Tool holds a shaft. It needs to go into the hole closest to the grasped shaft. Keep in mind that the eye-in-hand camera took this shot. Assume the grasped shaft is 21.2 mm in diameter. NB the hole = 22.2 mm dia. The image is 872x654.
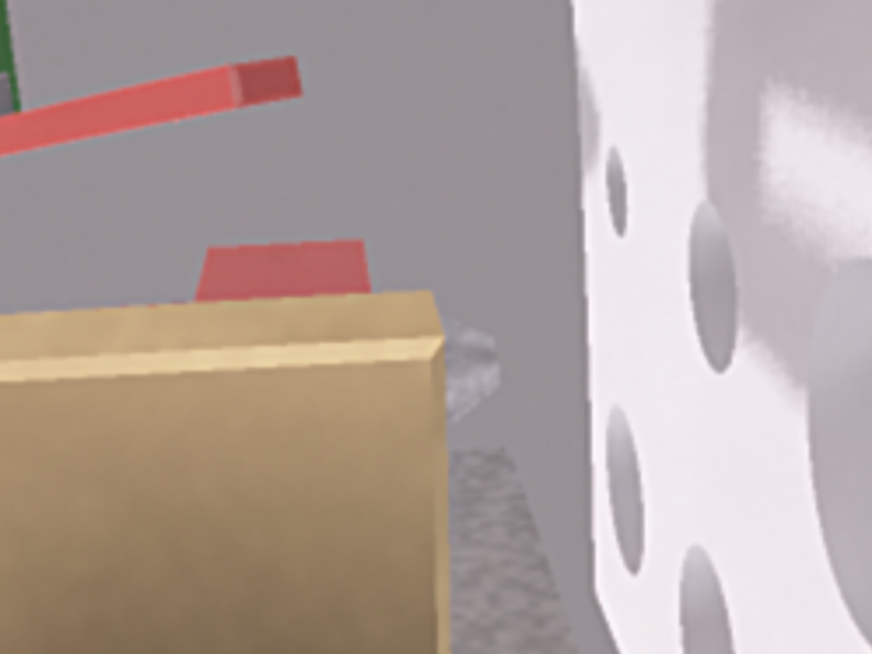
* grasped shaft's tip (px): [494, 361]
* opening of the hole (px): [711, 287]
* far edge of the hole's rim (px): [689, 291]
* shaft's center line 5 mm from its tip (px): [455, 367]
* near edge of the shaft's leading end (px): [497, 361]
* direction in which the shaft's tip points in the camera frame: [0.99, -0.15, 0.02]
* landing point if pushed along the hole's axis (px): [713, 339]
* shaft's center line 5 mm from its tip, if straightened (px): [455, 365]
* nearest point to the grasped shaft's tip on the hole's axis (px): [490, 308]
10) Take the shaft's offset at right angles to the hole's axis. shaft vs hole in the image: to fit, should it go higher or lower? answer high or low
high
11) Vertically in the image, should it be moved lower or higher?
Higher
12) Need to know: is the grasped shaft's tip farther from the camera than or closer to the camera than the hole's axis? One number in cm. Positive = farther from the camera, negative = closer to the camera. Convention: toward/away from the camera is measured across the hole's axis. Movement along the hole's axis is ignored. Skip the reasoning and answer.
0.13
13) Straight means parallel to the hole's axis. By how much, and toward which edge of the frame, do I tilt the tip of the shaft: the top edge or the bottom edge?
3° toward the bottom edge
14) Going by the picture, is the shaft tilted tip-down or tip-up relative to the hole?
tip-up
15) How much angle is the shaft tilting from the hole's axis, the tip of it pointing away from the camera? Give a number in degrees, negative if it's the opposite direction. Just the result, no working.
0
